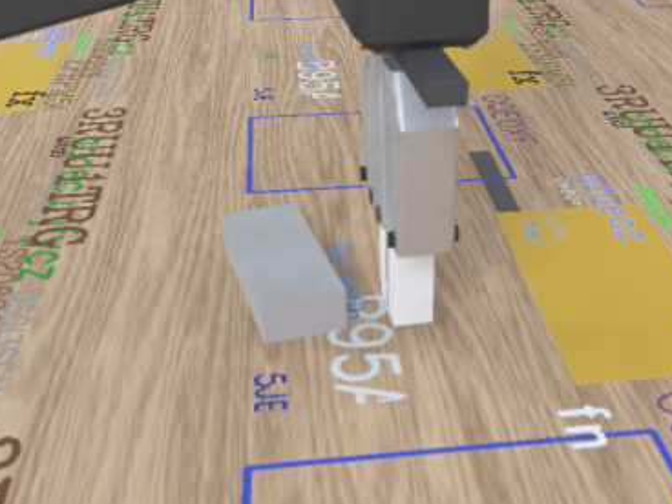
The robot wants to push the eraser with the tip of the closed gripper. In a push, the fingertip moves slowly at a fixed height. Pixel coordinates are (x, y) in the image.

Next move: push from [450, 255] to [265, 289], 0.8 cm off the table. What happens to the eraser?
It slides, and turns clockwise by about 35° (seen from above).
